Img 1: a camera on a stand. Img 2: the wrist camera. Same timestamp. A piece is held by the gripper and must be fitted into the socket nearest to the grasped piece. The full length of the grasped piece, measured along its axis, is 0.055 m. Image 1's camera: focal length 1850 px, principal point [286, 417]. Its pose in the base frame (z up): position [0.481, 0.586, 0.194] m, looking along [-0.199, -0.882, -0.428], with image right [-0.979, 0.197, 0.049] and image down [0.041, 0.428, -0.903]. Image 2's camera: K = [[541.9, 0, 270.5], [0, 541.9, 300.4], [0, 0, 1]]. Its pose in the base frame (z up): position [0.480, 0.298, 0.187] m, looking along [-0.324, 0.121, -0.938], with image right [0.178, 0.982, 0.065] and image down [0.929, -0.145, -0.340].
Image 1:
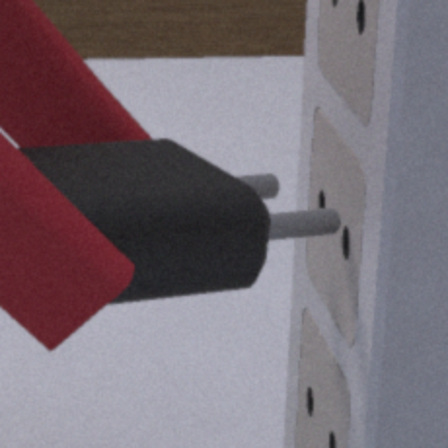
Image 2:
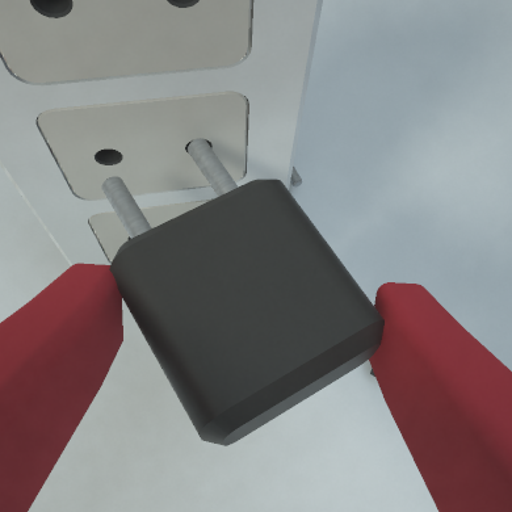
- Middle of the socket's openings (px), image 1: [333, 224]
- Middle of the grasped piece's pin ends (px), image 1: [304, 202]
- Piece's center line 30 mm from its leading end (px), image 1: [150, 216]
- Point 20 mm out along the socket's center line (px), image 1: [219, 226]
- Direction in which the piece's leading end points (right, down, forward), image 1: [0.84, -0.14, 0.53]
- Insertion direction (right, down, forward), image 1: [0.98, -0.04, 0.20]
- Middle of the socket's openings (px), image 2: [154, 152]
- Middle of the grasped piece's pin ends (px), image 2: [154, 163]
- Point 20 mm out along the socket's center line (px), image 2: [164, 236]
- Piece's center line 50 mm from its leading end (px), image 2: [286, 368]
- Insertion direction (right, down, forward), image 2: [-0.18, -0.93, 0.32]
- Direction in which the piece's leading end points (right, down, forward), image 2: [-0.53, -0.79, 0.32]
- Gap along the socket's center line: 5.4 mm
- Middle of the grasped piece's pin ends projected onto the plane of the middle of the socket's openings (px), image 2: [151, 140]
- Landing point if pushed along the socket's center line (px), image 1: [334, 202]
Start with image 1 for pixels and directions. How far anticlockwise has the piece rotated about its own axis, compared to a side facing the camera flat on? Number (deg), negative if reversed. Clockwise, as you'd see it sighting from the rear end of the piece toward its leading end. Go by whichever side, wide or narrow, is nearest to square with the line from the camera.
-21
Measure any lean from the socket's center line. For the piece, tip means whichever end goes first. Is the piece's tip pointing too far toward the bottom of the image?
No
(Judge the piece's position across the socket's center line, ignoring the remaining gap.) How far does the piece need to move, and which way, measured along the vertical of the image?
3.7 mm toward the bottom
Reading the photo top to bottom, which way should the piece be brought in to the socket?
Toward the bottom
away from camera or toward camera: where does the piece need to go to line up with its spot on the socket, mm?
away from camera, 1.3 mm
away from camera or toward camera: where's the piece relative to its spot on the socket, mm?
toward camera, 1.3 mm
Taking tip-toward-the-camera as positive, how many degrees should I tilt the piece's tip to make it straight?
21 degrees
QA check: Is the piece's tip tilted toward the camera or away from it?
The tip is tilted 21° away from the camera.
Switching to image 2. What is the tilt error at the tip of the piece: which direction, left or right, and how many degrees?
Left, 21°
